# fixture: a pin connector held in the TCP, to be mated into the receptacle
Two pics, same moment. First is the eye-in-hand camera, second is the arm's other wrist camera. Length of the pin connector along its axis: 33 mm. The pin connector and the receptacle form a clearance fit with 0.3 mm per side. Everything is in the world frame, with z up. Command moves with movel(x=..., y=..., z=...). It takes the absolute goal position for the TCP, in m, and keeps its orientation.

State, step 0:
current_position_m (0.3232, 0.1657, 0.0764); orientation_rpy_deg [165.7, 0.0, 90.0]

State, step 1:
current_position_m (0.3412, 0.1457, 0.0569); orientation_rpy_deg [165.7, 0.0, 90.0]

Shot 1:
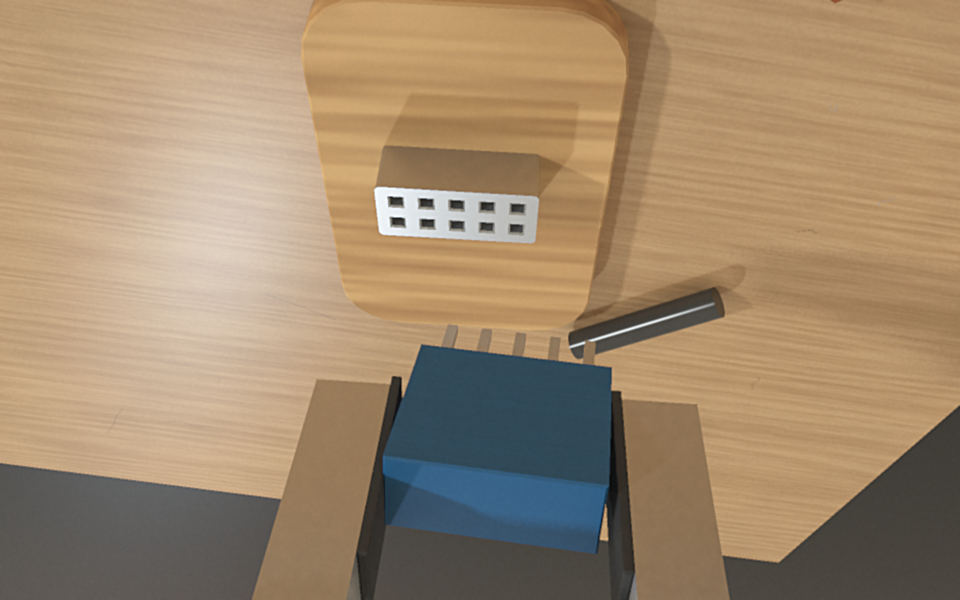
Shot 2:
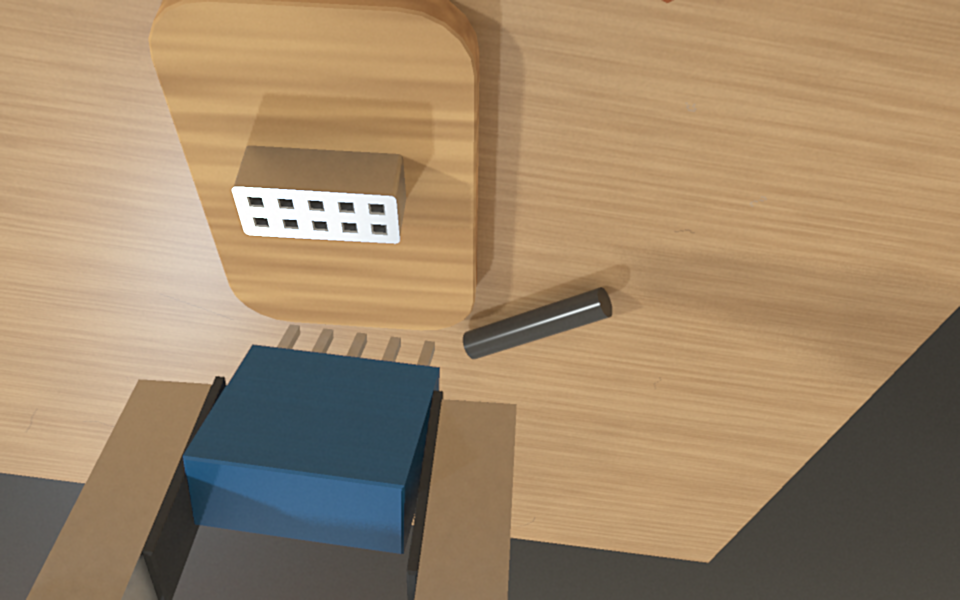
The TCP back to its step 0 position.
movel(x=0.3232, y=0.1657, z=0.0764)
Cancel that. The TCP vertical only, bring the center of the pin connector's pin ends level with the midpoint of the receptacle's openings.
movel(x=0.3412, y=0.1457, z=0.0294)
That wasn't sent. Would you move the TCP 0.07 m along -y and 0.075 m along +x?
movel(x=0.4162, y=0.0757, z=0.0569)
